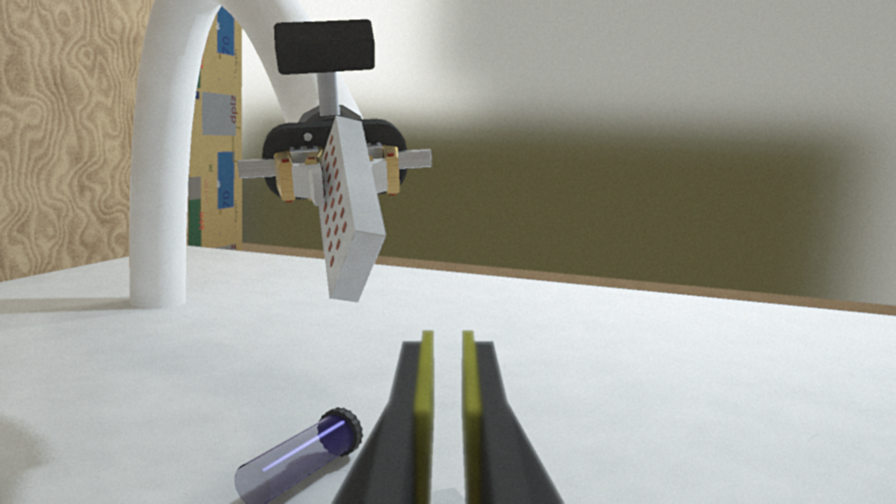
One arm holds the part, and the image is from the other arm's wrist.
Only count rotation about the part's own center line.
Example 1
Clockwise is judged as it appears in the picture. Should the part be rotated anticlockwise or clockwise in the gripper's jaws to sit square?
anticlockwise

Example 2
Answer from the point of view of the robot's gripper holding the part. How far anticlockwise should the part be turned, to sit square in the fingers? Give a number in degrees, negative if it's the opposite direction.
-18.5

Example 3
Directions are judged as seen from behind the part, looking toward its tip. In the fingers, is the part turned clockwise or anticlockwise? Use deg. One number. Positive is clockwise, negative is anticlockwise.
-18.5
